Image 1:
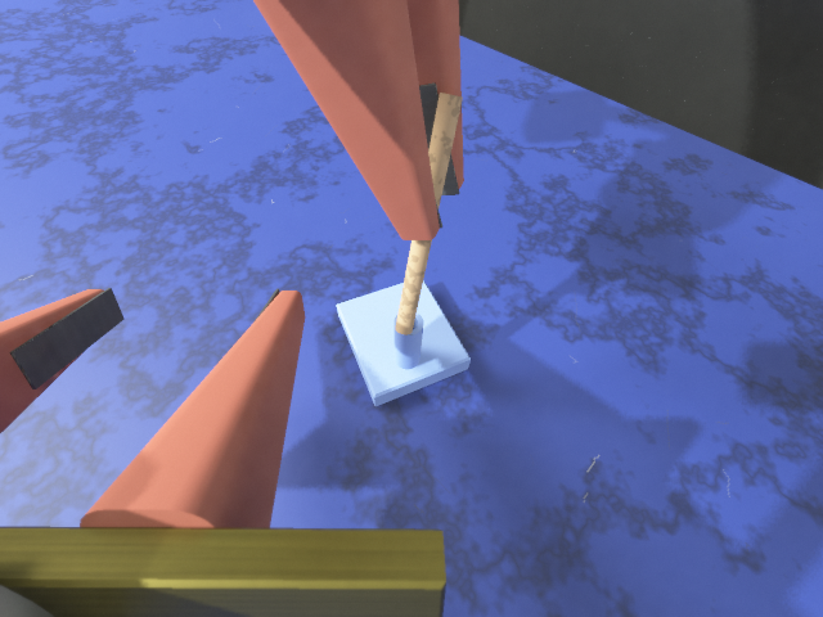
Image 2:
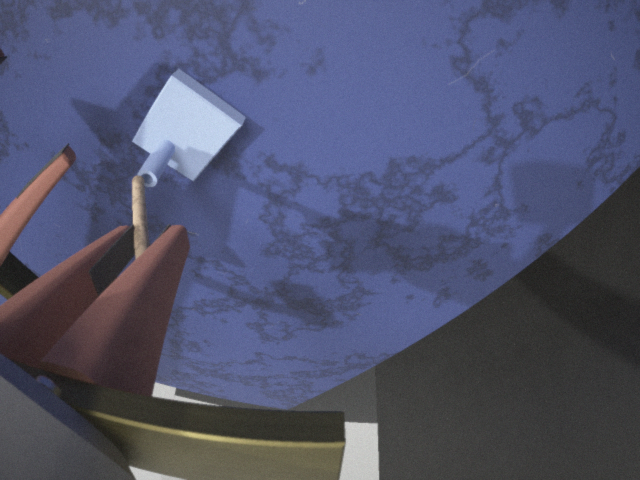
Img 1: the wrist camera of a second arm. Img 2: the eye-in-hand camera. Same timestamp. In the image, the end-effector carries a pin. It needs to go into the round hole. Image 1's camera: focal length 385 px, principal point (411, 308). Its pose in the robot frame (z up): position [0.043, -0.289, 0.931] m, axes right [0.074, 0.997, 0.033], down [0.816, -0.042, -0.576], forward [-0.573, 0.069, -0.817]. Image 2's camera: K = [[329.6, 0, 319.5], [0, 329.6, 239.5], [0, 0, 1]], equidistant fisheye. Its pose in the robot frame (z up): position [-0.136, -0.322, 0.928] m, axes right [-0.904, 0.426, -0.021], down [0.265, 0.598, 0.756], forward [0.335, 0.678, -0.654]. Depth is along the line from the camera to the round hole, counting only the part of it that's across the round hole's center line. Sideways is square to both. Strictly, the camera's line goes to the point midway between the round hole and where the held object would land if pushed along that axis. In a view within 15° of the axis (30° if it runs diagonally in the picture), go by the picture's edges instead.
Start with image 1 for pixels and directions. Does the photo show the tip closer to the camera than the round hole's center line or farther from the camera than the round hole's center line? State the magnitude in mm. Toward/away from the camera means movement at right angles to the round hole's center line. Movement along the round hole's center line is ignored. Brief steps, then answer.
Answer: Image 1: tip at (403, 329), round hole at (408, 322)
Image 2: tip at (138, 180), round hole at (146, 178)
Let g be the gap along the axis, d the offset away from image 1's camera, and s the offset to the right in image 1
s ≈ -1.6 mm
In image 1 it looks -2.4 mm out along the axis: 0.55 g + 0.84 d + 0.01 s = -2.4
In image 2 it looks 2.9 mm out along the axis: 0.74 g - 0.61 d + 0.3 s = 2.9
Solving: g = 1.4 mm, d = -3.8 mm
Answer: closer, 3.8 mm
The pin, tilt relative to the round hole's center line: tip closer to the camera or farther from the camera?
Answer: closer
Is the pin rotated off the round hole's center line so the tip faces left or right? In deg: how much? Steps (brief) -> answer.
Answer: Tip at (403, 329)
50 mm back along its center line: (435, 174)
If it were straight, that would be at (407, 211)
The difference has a component of 28.0 px right
At about 4.06 px/mm, that's 28.0 / 4.06 = 6.9 mm
Its tail end leans asin(6.9 / 50) = 8° that way, so its tip points left
Answer: left, 8°
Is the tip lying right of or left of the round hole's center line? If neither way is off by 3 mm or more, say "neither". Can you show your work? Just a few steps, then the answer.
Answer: Tip at (403, 329), round hole at (408, 322)
Gap along the axis ≈ 1.5 mm
Pushed straight in, it lands at (403, 332)
Its miss has a component of 4.7 px left
Scale that way ≈ 2.98 px/mm
Offset = 4.7 / 2.98 = 1.6 mm
Answer: neither
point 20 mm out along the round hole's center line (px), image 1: (410, 285)
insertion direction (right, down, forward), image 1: [-0.03, 0.58, 0.82]
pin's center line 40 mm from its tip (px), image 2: (141, 240)
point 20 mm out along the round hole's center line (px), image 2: (129, 209)
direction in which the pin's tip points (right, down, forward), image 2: [-0.43, -0.67, 0.60]
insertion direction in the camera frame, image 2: [0.02, -0.76, 0.65]
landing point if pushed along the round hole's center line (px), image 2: (139, 178)
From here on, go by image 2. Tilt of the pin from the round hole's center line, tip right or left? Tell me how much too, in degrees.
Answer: left, 18°
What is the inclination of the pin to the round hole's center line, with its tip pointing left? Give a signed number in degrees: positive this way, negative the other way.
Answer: +18
